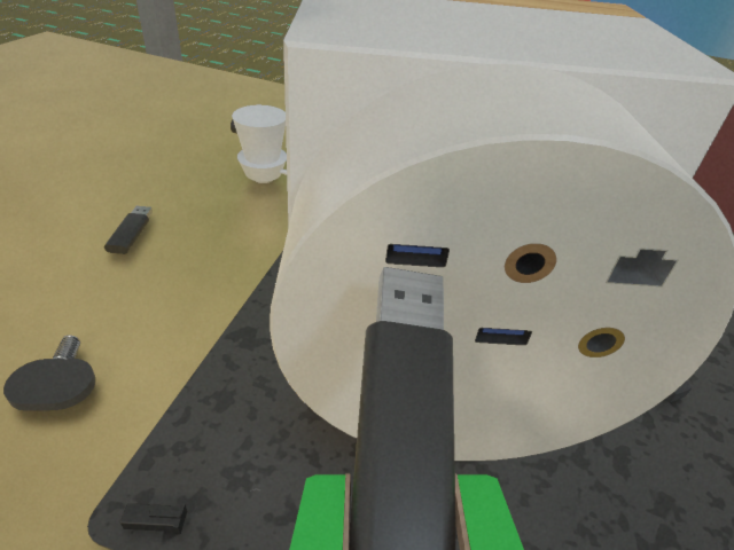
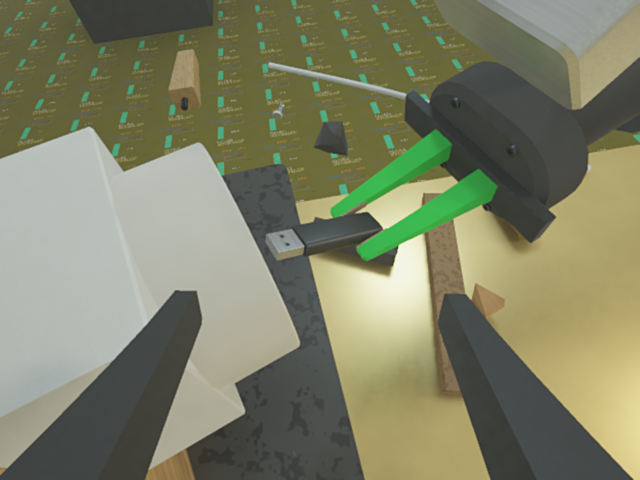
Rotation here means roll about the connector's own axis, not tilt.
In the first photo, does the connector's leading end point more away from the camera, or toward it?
away
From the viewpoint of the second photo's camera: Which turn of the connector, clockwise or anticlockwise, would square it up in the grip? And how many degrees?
clockwise, 11°
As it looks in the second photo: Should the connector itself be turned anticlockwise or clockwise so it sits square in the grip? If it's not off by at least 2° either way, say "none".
clockwise
